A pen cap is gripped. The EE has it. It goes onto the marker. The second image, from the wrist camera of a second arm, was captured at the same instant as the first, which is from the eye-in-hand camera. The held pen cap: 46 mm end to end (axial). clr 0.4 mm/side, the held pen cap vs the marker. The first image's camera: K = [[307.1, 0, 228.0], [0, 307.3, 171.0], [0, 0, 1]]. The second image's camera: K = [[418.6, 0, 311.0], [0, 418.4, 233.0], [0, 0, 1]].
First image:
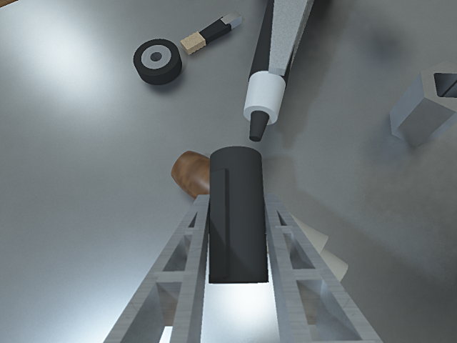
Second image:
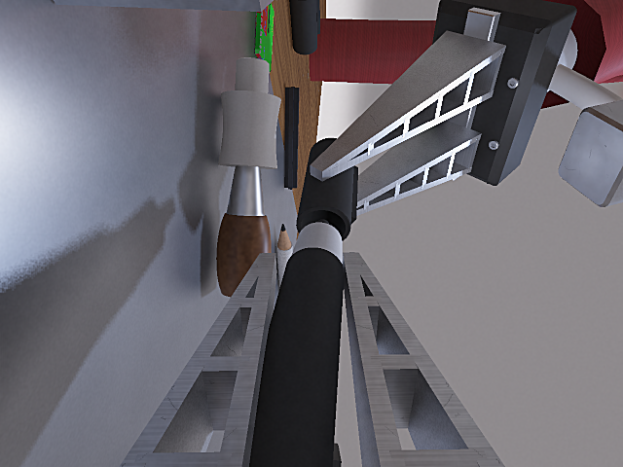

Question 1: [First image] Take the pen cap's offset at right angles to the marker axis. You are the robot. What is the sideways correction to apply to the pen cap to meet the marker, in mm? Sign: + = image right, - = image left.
+5.9 mm
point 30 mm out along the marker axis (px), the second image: (328, 189)
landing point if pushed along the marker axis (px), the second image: (321, 240)
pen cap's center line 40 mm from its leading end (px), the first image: (238, 263)
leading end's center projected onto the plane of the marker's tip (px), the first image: (240, 136)
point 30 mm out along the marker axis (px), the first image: (239, 210)
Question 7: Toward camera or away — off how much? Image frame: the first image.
0.9 mm away from the camera.
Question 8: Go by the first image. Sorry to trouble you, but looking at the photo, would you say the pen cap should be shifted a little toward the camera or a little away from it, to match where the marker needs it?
toward
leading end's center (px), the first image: (235, 157)
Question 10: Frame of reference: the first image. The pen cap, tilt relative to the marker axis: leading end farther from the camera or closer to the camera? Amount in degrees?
farther, 1 deg
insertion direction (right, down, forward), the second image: [-0.10, 0.50, -0.86]
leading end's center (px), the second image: (323, 227)
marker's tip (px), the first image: (255, 139)
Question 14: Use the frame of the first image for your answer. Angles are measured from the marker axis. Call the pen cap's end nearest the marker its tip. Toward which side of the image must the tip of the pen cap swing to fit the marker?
Right
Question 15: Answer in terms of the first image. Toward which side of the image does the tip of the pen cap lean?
Left
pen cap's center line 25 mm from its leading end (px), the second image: (328, 186)
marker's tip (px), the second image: (322, 225)
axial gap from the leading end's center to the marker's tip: 9.3 mm
